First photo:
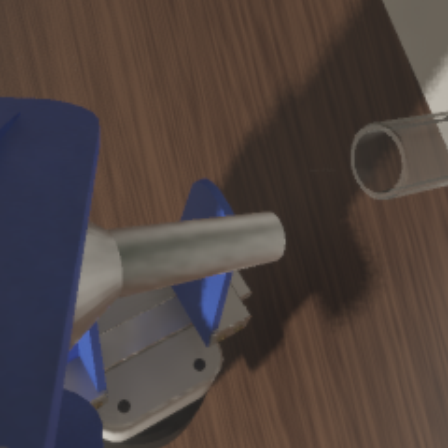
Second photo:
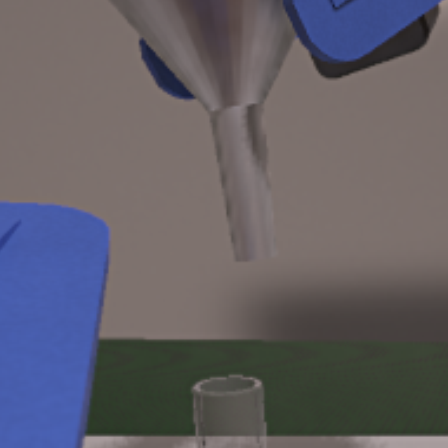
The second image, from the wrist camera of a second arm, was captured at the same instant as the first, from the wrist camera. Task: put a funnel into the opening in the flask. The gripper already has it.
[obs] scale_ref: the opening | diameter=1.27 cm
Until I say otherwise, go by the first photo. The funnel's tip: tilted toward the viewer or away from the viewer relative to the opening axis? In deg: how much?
Toward, 3°

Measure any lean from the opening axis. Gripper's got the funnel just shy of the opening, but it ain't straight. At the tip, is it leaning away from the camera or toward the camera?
Toward

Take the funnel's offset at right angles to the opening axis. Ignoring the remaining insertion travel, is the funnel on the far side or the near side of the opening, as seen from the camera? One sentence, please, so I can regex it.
It is on the far side.

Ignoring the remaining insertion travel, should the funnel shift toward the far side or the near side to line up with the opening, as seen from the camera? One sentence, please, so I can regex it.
It should shift toward the near side.

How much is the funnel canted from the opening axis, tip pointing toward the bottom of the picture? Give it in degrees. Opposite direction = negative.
+3

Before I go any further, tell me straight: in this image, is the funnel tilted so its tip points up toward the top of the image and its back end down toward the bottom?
No
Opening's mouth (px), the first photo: (377, 161)
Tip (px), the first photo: (270, 236)
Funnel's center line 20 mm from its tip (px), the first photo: (170, 253)
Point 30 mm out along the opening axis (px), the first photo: (254, 185)
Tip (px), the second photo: (255, 257)
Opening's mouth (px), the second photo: (227, 384)
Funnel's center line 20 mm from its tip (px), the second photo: (243, 161)
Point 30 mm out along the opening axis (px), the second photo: (217, 249)
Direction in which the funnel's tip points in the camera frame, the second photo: [0.14, 0.98, 0.16]
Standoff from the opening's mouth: 28.1 mm
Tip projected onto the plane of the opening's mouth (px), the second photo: (264, 387)
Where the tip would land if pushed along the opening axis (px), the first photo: (382, 208)

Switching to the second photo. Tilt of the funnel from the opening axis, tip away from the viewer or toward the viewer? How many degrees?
Away, 1°

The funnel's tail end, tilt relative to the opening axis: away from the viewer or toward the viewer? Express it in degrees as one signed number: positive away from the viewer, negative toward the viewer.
-1

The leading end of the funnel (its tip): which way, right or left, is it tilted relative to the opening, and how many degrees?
Right, 4°

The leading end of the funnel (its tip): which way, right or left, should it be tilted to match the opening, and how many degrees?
Left, 4°
